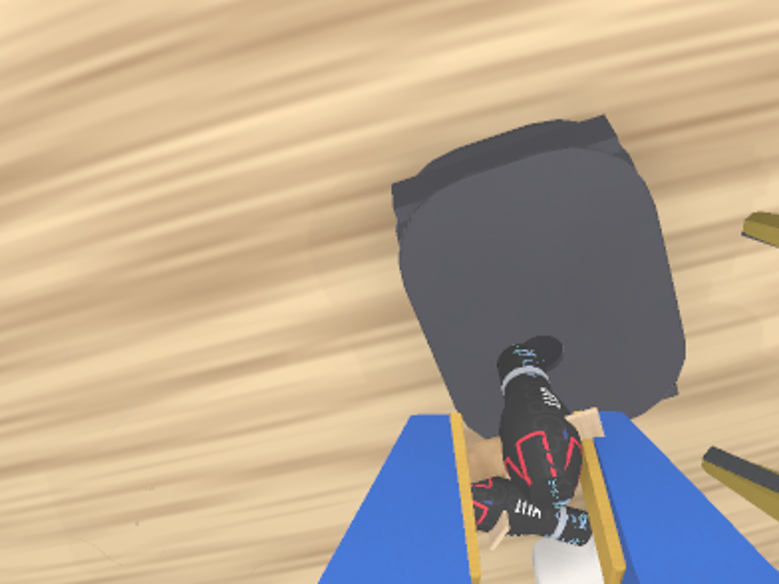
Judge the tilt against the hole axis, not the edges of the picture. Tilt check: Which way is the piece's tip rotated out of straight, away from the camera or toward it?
The tip is rotated 3° away from the camera.
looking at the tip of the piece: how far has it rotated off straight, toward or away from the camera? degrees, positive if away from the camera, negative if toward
+3°
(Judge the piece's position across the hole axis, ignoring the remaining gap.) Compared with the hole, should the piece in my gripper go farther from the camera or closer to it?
It should go farther from the camera.
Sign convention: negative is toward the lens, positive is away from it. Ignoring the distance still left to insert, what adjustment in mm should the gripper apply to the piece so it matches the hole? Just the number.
9.5
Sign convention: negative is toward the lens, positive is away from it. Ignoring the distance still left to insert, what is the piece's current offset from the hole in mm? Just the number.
-9.5
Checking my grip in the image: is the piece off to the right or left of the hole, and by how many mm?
Left, 4.3 mm
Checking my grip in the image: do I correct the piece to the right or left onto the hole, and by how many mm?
Right, 4.3 mm
